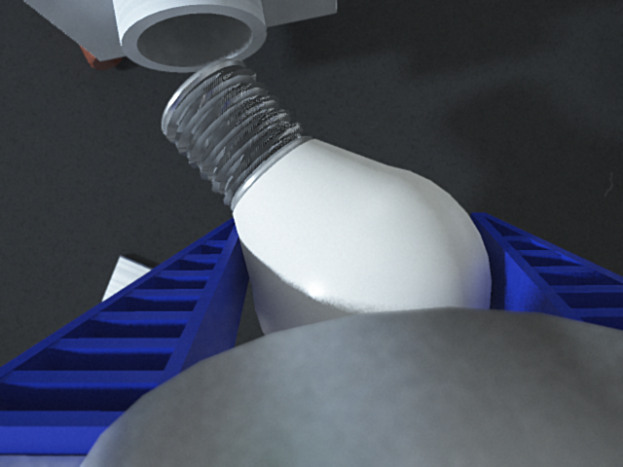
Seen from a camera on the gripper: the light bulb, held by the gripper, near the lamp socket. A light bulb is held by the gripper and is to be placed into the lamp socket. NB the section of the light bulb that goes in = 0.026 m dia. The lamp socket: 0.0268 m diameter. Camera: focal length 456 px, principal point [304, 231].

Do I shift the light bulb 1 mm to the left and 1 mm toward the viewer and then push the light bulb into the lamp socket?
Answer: No. That move goes the wrong way. Swing the light bulb's back end 30 degrees to the left and 9 degrees away from the viewer, pivoting on its leading end. Shift the light bulb 1 mm to the right and 1 mm toward the viewer. Then push it straight in.
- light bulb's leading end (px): [203, 97]
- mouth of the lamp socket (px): [196, 43]
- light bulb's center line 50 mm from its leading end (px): [345, 256]
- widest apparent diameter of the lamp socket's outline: 116 px
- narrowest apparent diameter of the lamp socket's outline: 53 px
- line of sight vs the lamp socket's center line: 65 degrees
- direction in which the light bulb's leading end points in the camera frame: [-0.67, -0.74, 0.06]
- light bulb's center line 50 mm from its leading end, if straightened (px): [241, 307]
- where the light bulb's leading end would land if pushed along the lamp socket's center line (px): [193, 44]
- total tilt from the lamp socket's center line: 32 degrees
